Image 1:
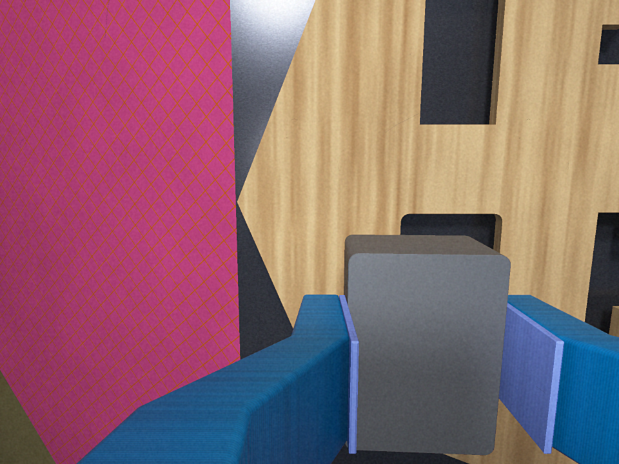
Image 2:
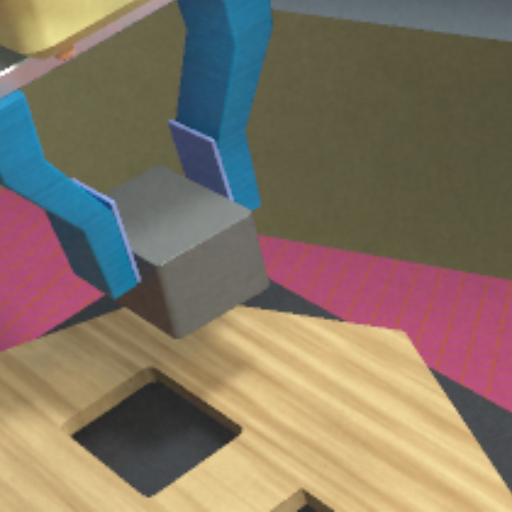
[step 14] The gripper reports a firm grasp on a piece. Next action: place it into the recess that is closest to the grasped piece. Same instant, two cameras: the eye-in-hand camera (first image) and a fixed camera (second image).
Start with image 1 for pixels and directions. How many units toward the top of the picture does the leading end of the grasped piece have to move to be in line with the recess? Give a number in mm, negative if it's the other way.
0.5
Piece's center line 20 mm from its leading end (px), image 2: (159, 215)
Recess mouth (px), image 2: (149, 428)
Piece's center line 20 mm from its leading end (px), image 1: (422, 356)
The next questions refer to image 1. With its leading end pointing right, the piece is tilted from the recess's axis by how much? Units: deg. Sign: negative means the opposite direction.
3.4
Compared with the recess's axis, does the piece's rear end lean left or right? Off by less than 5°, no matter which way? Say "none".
none
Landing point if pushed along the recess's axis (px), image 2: (211, 384)
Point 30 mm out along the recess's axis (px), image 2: (115, 329)
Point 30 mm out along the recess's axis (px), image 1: (489, 315)
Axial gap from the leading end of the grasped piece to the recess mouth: 30.9 mm
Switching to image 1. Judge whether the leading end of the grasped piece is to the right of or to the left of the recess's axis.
Left
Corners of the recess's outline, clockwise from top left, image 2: (57, 426), (150, 364), (247, 430), (148, 500)
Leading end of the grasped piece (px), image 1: (405, 318)
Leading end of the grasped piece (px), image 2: (177, 284)
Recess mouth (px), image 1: (447, 281)
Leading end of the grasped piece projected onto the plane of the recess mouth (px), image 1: (381, 282)
